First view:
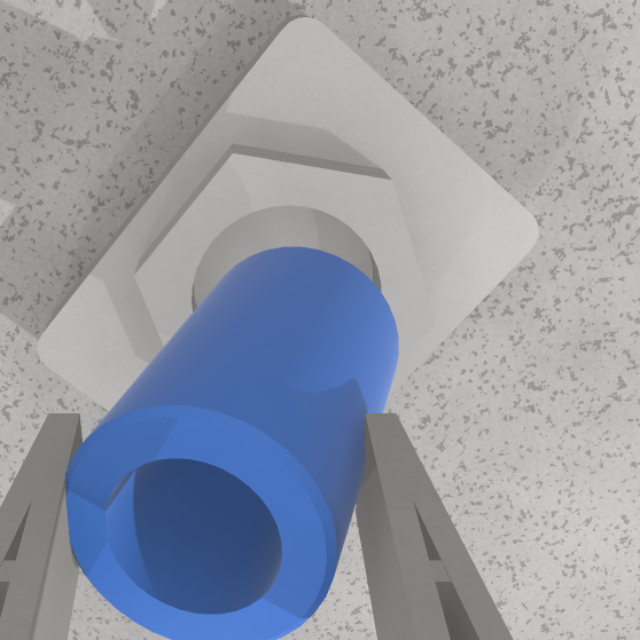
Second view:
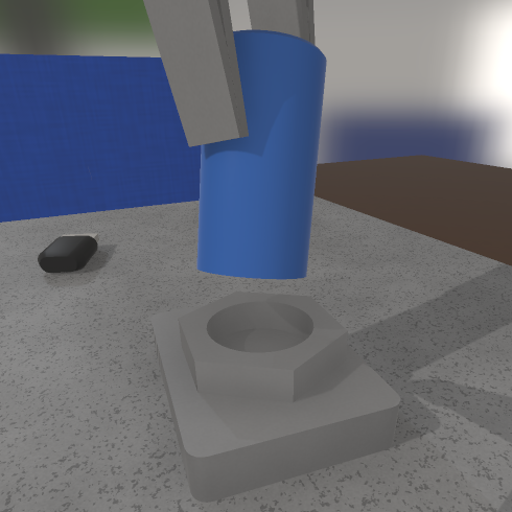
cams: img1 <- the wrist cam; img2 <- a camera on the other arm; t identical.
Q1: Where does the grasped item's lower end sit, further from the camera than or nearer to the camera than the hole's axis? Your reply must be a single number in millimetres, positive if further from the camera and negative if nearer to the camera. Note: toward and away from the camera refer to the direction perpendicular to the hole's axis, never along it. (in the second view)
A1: 0.3
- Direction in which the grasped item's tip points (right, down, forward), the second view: [-0.07, 0.97, 0.23]
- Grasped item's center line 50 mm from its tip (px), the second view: [264, 85]
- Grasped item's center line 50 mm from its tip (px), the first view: [210, 505]
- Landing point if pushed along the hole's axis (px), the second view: [253, 324]
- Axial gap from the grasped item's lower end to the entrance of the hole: 17.6 mm
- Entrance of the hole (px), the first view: [286, 300]
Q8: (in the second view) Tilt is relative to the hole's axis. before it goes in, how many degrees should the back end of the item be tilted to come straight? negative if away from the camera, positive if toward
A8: +15°
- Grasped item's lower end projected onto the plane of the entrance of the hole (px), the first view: [291, 310]
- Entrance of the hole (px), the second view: [260, 324]
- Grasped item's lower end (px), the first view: [298, 343]
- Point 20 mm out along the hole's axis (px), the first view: [293, 337]
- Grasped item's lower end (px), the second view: [252, 271]
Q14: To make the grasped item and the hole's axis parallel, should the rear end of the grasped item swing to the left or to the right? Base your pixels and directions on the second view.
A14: Left
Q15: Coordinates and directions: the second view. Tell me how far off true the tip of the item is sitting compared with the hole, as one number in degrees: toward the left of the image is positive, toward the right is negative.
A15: 5°
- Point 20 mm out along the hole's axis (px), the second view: [258, 264]
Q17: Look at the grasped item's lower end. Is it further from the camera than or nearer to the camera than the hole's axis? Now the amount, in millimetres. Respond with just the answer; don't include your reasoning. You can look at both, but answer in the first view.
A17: Further, 2.0 mm
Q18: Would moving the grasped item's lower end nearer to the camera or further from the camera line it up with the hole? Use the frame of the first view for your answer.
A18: Nearer
